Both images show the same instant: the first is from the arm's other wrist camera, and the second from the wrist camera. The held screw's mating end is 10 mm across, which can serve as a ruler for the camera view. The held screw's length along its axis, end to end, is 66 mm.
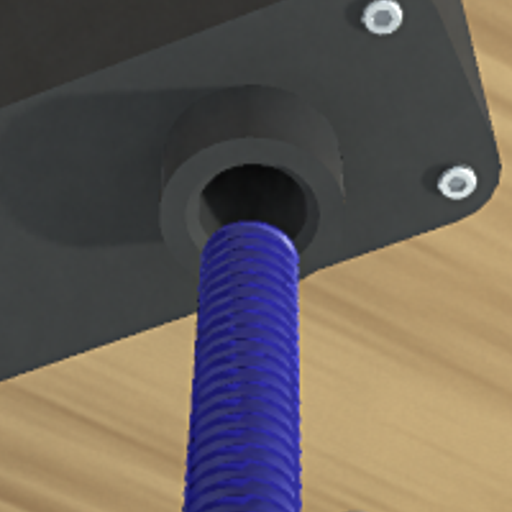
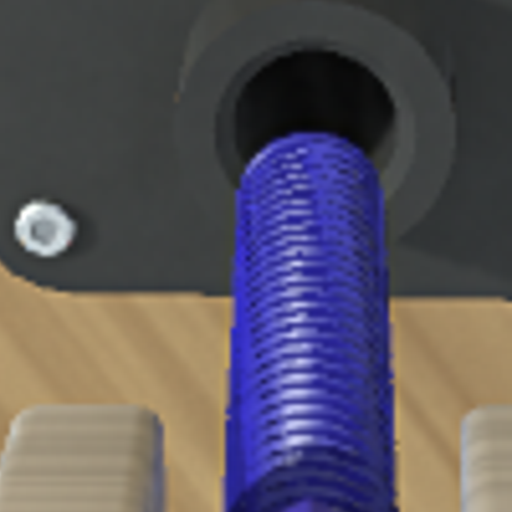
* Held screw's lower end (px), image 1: (249, 258)
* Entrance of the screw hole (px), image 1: (252, 216)
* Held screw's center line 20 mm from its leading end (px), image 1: (245, 390)
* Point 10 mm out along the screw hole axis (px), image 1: (253, 274)
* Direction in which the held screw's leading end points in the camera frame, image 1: [0.03, -0.47, 0.88]
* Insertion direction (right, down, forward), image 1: [0.00, -0.47, 0.88]
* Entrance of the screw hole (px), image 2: (314, 133)
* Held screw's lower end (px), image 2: (311, 197)
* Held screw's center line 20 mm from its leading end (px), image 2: (310, 325)
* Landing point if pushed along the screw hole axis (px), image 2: (314, 148)
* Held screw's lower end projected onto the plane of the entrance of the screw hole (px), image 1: (248, 208)
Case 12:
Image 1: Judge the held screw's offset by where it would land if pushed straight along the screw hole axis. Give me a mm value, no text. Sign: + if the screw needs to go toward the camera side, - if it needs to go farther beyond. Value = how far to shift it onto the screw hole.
-1.0
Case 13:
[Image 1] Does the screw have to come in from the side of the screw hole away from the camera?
No
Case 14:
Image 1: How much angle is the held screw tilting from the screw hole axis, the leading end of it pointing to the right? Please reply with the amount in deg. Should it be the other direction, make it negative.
2
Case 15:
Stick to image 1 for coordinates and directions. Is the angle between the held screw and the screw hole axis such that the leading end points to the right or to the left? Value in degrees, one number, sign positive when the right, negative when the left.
2
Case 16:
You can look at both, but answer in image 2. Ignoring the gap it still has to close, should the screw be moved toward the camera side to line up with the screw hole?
Yes
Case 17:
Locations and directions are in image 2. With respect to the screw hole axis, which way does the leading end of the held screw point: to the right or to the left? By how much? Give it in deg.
Left, 1°
